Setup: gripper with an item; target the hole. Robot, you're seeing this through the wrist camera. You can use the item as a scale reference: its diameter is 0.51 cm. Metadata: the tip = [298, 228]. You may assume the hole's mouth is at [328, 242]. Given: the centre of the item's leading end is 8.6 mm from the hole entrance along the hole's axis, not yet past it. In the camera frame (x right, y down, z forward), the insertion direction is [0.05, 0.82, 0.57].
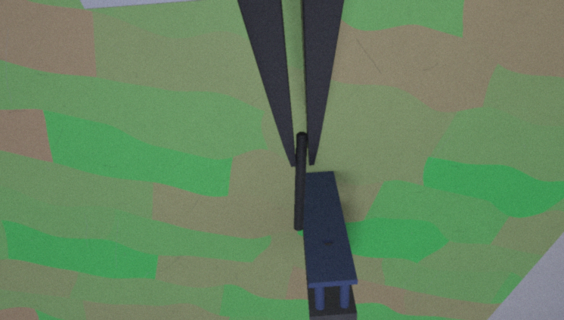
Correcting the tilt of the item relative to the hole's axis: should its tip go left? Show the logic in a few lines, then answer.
Tip at [298, 228]
50 mm back along its center line: [301, 148]
If it were straight, that would be at [291, 146]
The difference has a component of 9.5 px right
At about 2.2 px/mm, that's 9.5 / 2.2 = 4.3 mm
Its back end leans asin(4.3 / 50) = 5° that way, so its tip points left
=> no

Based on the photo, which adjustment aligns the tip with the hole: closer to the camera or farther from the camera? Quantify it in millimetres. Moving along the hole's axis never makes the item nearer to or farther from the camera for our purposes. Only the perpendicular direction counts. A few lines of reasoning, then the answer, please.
Tip at [298, 228], hole at [328, 242]
Gap along the axis ≈ 8.6 mm
Pushed straight in, it lands at [299, 240]
Its miss has a component of 3.0 px farther from the camera
Scale that way ≈ 1.29 px/mm
Offset = 3.0 / 1.29 = 2.3 mm
=> closer, 2.3 mm

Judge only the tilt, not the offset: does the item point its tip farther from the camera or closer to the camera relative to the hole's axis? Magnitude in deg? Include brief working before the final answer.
Tip at [298, 228]
50 mm back along its center line: [301, 148]
If it were straight, that would be at [291, 146]
The difference has a component of 2.3 px closer to the camera
At about 1.09 px/mm, that's 2.3 / 1.09 = 2.1 mm
Its back end leans asin(2.1 / 50) = 2° that way, so its tip points farther from the camera
=> farther, 2°

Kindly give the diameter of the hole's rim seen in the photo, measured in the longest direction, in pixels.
10 px

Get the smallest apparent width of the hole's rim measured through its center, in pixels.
7 px

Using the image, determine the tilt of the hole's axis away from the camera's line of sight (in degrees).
46°
